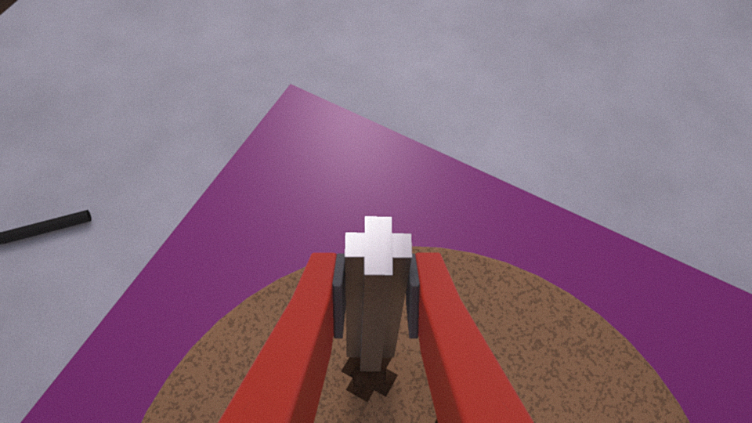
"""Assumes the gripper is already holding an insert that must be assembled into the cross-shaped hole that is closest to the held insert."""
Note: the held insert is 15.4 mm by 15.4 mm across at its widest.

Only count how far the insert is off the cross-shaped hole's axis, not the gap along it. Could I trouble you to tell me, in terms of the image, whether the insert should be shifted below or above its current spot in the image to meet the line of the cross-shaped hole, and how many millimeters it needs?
Below, 5.0 mm

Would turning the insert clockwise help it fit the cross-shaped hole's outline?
Yes.

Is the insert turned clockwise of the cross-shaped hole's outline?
No.

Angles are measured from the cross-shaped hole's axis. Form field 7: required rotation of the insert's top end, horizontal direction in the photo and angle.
Left, 2°

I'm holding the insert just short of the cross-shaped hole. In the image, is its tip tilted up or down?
Down

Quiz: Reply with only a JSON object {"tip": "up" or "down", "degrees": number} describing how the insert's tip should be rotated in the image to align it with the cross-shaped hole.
{"tip": "up", "degrees": 4}

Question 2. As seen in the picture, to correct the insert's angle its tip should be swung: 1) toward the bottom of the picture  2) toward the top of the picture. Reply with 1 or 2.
2
